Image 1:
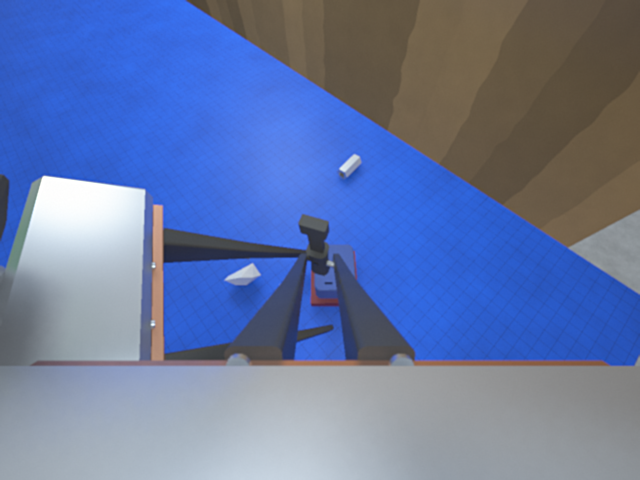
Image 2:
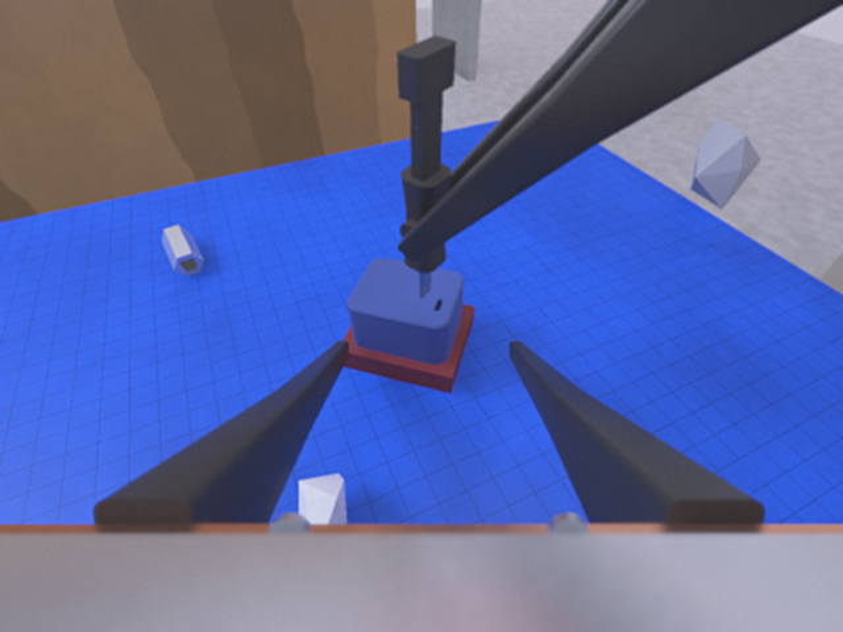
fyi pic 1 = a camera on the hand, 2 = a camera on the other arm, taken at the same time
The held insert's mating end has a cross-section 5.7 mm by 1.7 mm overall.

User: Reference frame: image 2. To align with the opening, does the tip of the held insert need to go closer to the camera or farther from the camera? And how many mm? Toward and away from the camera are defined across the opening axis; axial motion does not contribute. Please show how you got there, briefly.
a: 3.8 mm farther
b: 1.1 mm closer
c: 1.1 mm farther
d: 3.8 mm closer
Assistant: Image 2: leading end at (424, 293), opening at (438, 305)
Image 1: leading end at (322, 274), opening at (328, 283)
Let g be the gap along the axis, d the offset away from image 2's camera, and s the offset to the right in image 2
s ≈ -5.1 mm
In image 2 it looks 4.0 mm out along the axis: 0.71 g + 0.71 d + 0.02 s = 4.0
In image 1 it looks -5.2 mm across the axis (right is positive): 0.95 d + 0.31 s = -5.2
Solving: g = 9.6 mm, d = -3.8 mm
So: a
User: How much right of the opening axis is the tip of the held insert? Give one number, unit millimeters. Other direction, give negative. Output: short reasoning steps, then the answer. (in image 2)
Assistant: Leading end at (424, 293), opening at (438, 305)
Gap along the axis ≈ 9.5 mm
Pushed straight in, it lands at (425, 312)
Its miss has a component of 13.4 px left
Scale that way ≈ 2.63 px/mm
Offset = 13.4 / 2.63 = 5.1 mm
So: -5.1
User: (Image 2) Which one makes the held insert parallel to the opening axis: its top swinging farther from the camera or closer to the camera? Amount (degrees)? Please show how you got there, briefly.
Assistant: If it were straight, the held insert would be seen about 46° from end-on
It's seen about 44° from end-on
Its top leans 46 - 44 = 2° closer to the camera, so its leading end points farther from the camera
So: 2° farther
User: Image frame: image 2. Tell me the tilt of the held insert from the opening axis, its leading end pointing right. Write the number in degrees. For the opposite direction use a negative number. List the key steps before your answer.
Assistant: Leading end at (424, 293)
50 mm back along its center line: (426, 166)
If it were straight, that would be at (423, 162)
The difference has a component of 2.8 px right
At about 3.63 px/mm, that's 2.8 / 3.63 = 0.8 mm
Its top leans asin(0.8 / 50) = 1° that way, so its leading end points left
So: -1
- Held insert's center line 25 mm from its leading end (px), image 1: (320, 262)
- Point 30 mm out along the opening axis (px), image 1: (328, 269)
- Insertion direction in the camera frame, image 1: [0.02, 0.47, 0.88]
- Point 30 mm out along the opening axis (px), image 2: (439, 241)
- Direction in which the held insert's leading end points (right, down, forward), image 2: [-0.01, 0.65, 0.76]
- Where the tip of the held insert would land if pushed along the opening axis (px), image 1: (322, 278)
